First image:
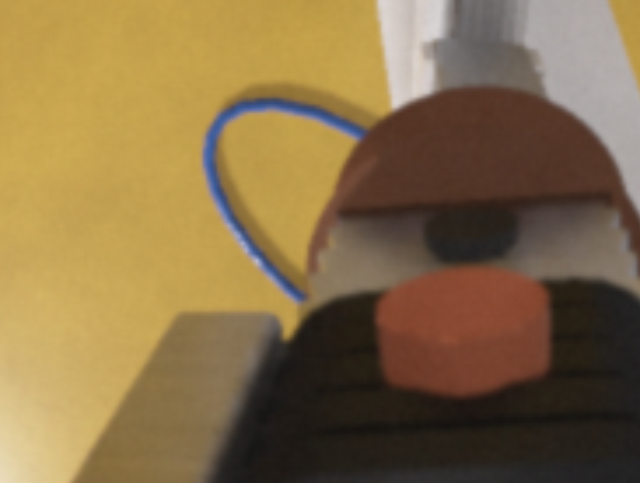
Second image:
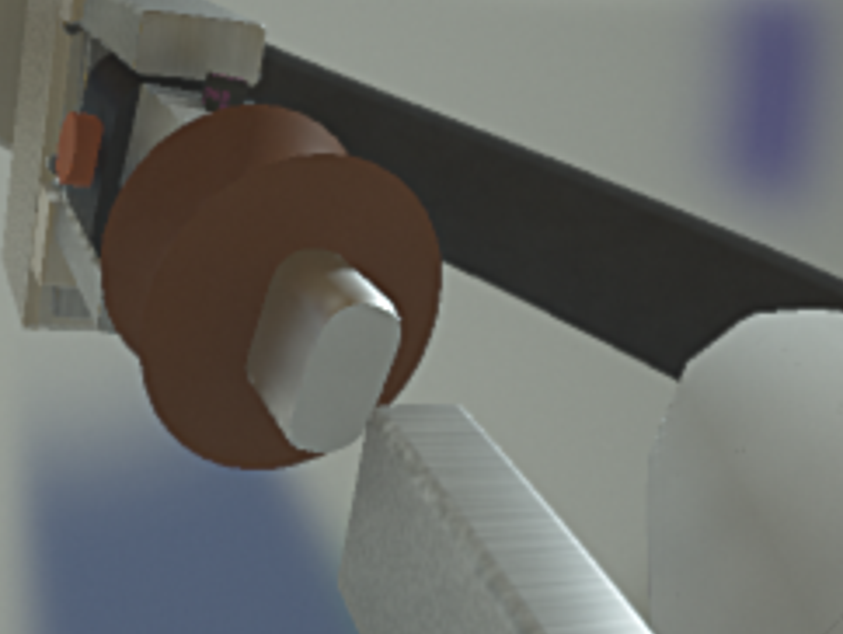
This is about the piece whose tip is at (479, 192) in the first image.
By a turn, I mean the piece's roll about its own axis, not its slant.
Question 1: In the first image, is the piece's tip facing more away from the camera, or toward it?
Away
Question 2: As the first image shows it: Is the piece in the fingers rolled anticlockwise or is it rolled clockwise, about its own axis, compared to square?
Anticlockwise
